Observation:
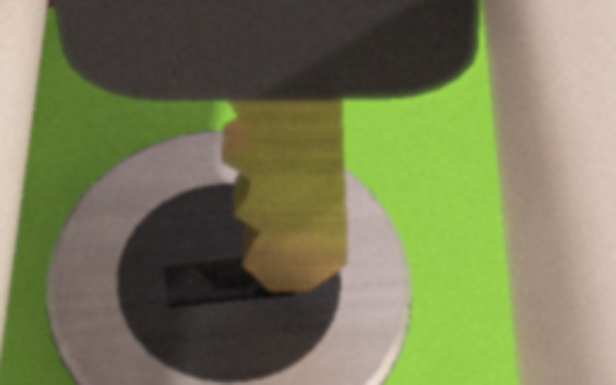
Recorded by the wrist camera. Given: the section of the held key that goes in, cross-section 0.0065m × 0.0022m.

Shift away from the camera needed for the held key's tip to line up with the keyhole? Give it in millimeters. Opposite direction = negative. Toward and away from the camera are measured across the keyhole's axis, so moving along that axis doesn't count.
0.6
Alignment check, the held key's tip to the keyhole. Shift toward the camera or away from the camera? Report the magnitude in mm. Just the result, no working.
Away, 0.6 mm
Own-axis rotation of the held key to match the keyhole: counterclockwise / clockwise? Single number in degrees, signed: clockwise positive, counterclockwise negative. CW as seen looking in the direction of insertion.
-8
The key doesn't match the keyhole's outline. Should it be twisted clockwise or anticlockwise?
anticlockwise
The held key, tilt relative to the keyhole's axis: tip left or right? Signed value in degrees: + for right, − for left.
3
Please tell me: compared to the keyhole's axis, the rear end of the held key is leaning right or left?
Left
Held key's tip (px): (289, 274)
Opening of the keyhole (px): (228, 280)
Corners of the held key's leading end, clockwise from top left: (272, 256), (307, 256), (307, 291), (271, 291)
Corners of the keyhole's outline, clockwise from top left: (163, 266), (288, 253), (294, 295), (168, 308)
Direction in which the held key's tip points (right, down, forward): [0.07, 0.63, 0.77]
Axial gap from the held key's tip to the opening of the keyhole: 2.0 mm
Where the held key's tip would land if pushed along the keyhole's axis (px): (288, 292)
